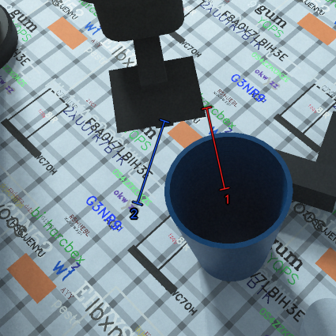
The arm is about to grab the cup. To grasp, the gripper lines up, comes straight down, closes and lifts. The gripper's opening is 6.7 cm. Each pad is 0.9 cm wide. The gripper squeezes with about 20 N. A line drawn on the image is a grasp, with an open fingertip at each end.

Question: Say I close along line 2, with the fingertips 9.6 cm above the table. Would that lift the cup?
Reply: No
